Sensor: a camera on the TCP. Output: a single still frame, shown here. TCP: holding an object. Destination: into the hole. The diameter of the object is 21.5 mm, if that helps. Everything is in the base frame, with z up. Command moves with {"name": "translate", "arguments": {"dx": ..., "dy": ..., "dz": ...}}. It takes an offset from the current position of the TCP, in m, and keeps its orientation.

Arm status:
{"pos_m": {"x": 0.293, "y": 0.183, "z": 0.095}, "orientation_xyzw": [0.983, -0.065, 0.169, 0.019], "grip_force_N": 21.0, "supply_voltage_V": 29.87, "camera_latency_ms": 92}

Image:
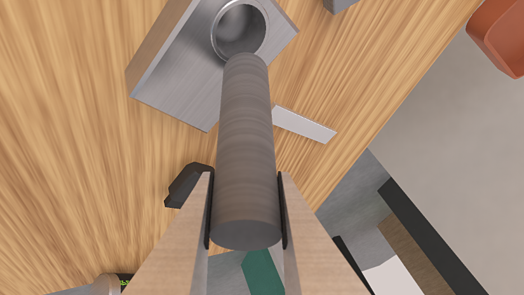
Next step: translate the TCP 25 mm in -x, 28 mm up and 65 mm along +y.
{"name": "translate", "arguments": {"dx": -0.025, "dy": 0.065, "dz": 0.028}}
